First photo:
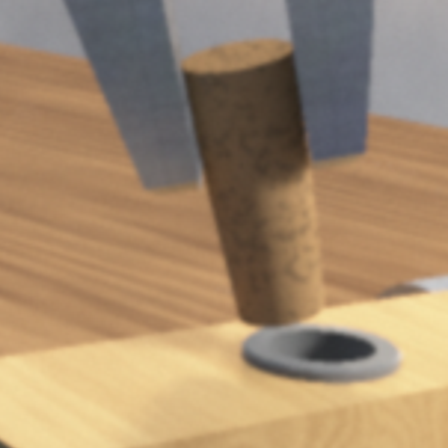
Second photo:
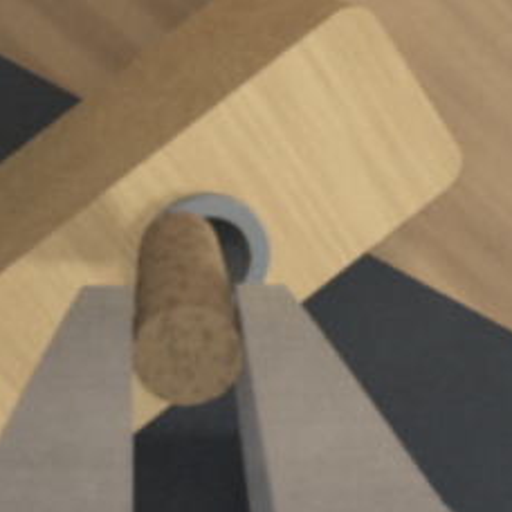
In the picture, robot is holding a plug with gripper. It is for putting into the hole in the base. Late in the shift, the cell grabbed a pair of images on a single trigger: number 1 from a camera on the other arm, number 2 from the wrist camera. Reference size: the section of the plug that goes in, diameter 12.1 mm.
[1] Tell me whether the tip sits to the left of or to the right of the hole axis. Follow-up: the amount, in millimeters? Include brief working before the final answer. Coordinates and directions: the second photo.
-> Tip at (178, 246), hole at (206, 261)
Gap along the axis ≈ 3.2 mm
Pushed straight in, it lands at (172, 240)
Its miss has a component of 33.7 px to the left
Scale that way ≈ 7.06 px/mm
Offset = 33.7 / 7.06 = 4.8 mm
=> Left, 4.8 mm
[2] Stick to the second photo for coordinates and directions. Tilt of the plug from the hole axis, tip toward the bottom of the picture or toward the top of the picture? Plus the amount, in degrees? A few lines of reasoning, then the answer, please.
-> Tip at (178, 246)
30 mm back along its center line: (186, 352)
If it were straight, that would be at (244, 322)
The difference has a component of 28.0 px toward the bottom of the picture
At about 8.11 px/mm, that's 28.0 / 8.11 = 3.5 mm
Its rear end leans asin(3.5 / 30) = 7° that way, so its tip points toward the top of the picture
=> Up, 7 degrees
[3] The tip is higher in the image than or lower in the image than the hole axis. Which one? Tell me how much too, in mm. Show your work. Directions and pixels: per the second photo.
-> Tip at (178, 246), hole at (206, 261)
Gap along the axis ≈ 3.2 mm
Pushed straight in, it lands at (172, 240)
Its miss has a component of 24.0 px toward the top of the picture
Scale that way ≈ 6.95 px/mm
Offset = 24.0 / 6.95 = 3.5 mm
=> Higher, 3.5 mm
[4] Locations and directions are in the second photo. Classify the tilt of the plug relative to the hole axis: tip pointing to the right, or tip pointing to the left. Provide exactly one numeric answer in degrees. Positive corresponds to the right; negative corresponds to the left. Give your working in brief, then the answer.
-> Tip at (178, 246)
30 mm back along its center line: (186, 352)
If it were straight, that would be at (244, 322)
The difference has a component of 55.9 px to the left
At about 8.37 px/mm, that's 55.9 / 8.37 = 6.7 mm
Its rear end leans asin(6.7 / 30) = 13° that way, so its tip points to the right
=> 13
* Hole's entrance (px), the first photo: (321, 345)
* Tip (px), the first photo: (282, 309)
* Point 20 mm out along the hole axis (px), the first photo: (333, 178)
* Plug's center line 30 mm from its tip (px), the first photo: (238, 64)
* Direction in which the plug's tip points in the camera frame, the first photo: [0.16, 0.90, 0.41]
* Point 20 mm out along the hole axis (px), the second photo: (249, 308)
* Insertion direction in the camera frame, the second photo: [-0.26, -0.29, 0.92]
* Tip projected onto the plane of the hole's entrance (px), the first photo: (280, 335)
